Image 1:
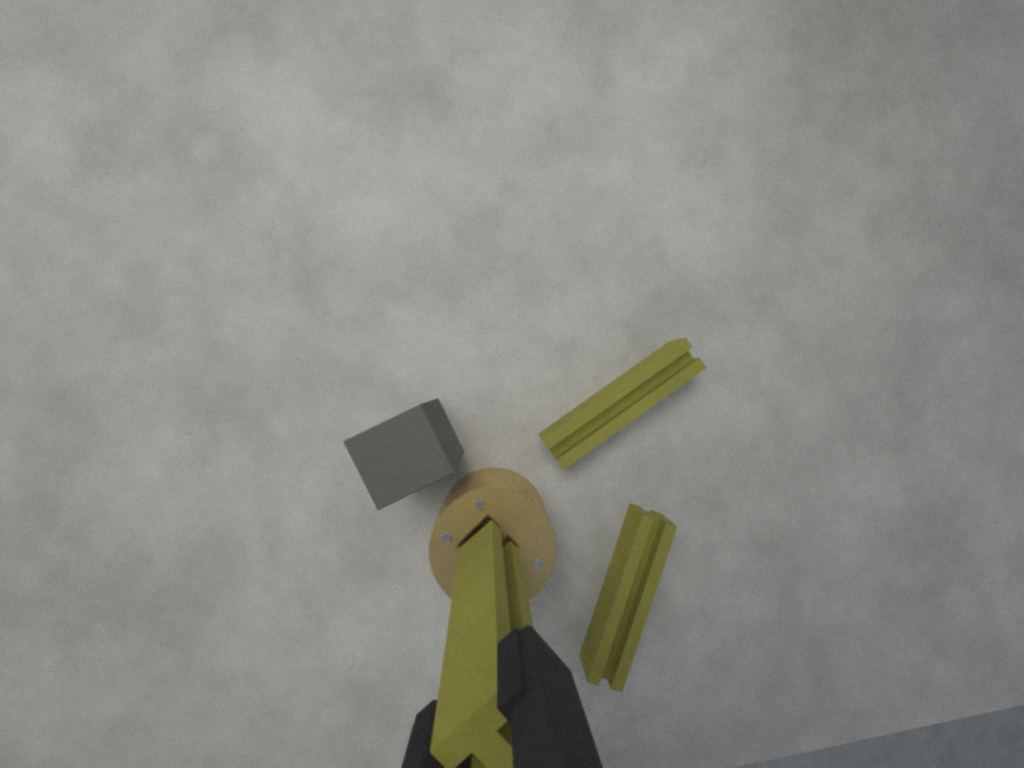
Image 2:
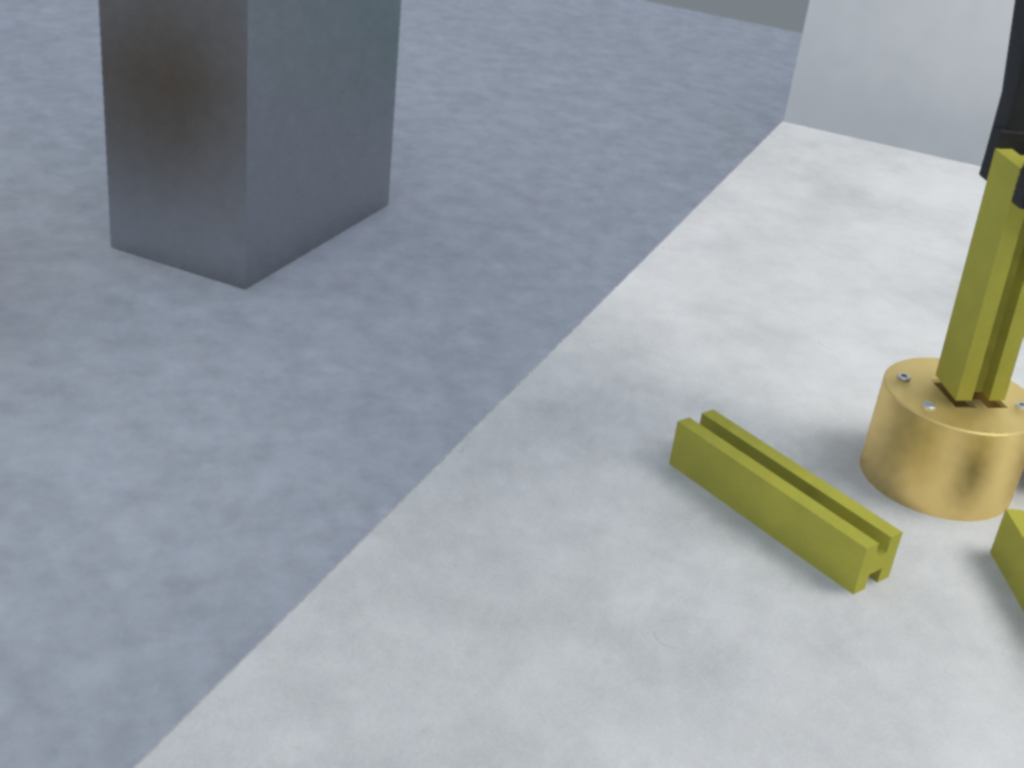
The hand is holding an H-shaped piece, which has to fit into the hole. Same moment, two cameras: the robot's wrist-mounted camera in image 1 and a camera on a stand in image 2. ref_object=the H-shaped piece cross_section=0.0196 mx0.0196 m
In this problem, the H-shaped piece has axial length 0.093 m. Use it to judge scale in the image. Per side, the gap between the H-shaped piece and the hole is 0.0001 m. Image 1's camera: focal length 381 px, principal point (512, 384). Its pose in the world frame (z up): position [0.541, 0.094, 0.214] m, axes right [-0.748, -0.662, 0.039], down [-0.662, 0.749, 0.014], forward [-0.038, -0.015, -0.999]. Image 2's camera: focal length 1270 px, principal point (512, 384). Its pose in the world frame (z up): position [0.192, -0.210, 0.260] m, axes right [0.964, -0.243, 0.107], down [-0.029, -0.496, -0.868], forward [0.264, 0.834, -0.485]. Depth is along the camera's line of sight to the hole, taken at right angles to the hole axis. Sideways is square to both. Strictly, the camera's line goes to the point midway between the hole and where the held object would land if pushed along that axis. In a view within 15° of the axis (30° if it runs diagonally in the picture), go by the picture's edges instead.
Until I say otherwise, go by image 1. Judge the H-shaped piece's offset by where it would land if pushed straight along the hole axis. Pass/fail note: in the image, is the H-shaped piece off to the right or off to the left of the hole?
Off to the right

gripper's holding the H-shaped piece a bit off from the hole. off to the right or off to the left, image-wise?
to the right

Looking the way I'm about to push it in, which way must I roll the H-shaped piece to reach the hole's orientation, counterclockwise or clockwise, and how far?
Counterclockwise, 3°.

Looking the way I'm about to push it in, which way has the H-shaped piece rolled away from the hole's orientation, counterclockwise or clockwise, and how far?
Clockwise, 3°.

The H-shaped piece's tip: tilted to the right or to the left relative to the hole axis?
left

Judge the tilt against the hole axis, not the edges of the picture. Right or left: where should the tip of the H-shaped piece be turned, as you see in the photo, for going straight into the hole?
right

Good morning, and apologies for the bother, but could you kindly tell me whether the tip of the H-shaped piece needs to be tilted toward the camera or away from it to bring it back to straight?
Away
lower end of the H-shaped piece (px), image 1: (489, 549)
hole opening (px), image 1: (487, 546)
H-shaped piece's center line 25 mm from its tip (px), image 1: (490, 579)
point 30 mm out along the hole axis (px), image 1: (485, 580)
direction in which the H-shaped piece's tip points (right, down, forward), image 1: [-0.07, -0.04, 1.00]
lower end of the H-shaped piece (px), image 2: (969, 387)
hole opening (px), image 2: (968, 393)
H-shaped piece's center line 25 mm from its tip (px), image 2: (985, 330)
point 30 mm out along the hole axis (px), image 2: (990, 324)
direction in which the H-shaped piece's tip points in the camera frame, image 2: [-0.06, 0.87, 0.50]
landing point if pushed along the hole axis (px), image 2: (967, 393)
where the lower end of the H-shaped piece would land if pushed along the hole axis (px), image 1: (489, 546)

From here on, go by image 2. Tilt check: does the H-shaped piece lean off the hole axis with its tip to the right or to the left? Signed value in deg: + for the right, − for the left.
2

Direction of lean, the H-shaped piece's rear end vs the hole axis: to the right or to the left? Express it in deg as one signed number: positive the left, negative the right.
2

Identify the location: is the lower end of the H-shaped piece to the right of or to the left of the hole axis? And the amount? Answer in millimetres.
0.3 mm left
